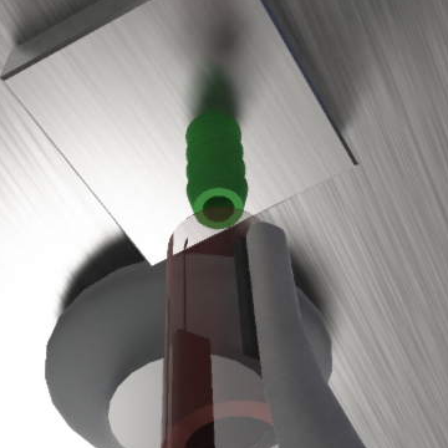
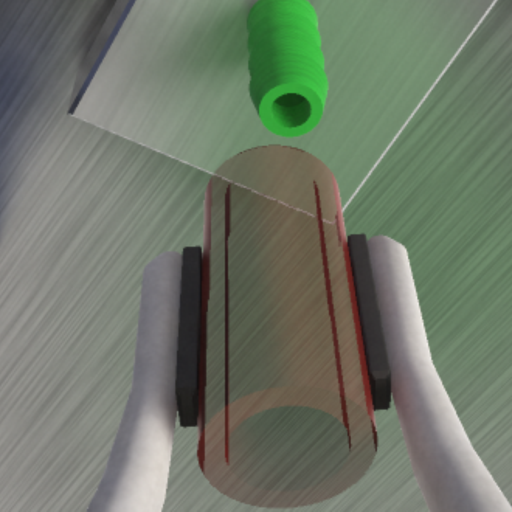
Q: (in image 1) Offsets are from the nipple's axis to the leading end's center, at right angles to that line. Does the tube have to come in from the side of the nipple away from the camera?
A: No

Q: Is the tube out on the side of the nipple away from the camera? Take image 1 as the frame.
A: No
